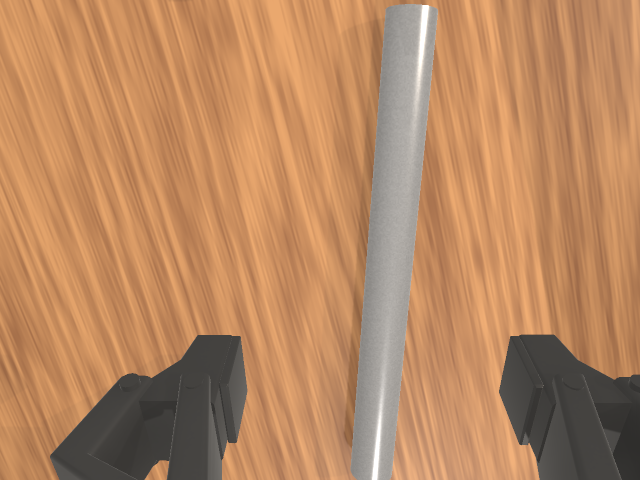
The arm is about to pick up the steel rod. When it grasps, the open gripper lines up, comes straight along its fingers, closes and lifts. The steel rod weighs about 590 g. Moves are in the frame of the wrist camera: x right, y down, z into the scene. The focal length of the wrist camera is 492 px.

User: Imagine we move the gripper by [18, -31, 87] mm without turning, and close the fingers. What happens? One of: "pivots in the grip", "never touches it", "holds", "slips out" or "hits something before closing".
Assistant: holds

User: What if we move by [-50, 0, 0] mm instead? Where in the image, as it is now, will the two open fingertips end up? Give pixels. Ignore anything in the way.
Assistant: [65, 363] and [321, 364]

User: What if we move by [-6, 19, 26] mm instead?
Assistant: [239, 399] and [456, 400]
